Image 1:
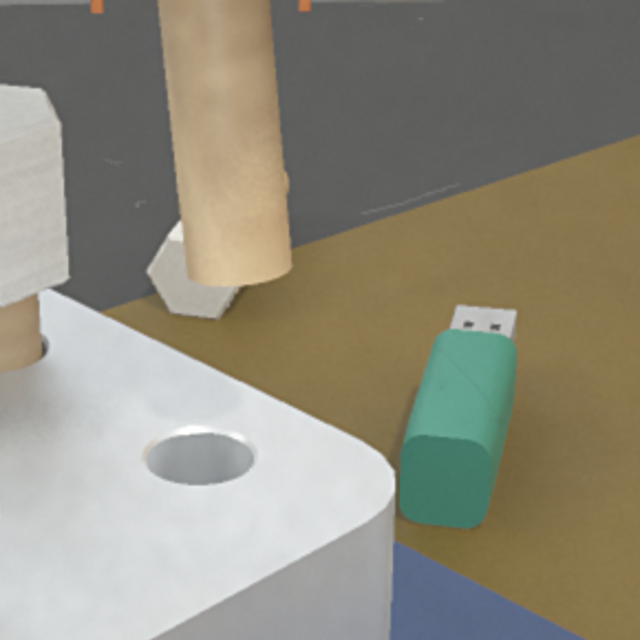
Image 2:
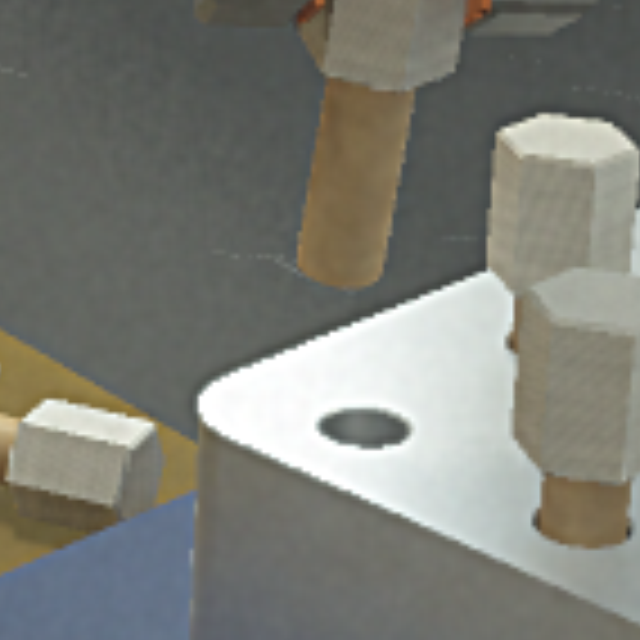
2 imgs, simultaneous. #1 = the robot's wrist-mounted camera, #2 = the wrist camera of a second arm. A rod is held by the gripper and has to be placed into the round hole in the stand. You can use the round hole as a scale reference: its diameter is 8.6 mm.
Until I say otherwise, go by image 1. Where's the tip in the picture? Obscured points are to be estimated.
(239, 269)
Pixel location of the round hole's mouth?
(200, 455)
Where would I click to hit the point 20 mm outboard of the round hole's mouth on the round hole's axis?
(195, 222)
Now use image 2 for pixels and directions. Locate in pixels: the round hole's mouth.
(364, 426)
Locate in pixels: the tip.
(339, 264)
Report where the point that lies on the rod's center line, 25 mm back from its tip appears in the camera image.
(382, 22)
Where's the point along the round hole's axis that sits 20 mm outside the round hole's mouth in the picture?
(377, 227)
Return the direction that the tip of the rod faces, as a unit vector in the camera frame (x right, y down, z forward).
[-0.16, 0.86, 0.48]
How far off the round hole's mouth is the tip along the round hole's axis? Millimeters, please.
16 mm
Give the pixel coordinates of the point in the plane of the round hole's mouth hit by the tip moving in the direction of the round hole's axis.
(329, 425)
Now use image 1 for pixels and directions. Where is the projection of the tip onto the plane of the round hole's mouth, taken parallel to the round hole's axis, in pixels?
(240, 455)
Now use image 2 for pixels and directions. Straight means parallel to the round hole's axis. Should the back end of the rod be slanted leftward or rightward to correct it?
It should be slanted leftward.
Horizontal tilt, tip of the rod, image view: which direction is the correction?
Right
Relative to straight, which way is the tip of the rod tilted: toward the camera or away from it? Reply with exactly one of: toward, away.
away
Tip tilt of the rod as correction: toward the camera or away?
As correction, the tip should be tilted 8° toward the camera.
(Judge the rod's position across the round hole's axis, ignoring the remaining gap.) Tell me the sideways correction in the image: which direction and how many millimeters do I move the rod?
Right, 3 mm
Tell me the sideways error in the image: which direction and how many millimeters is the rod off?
Left, 3 mm
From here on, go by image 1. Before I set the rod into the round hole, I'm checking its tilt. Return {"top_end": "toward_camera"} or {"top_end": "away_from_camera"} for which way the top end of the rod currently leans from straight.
{"top_end": "away_from_camera"}
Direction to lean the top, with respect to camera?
Toward the camera.
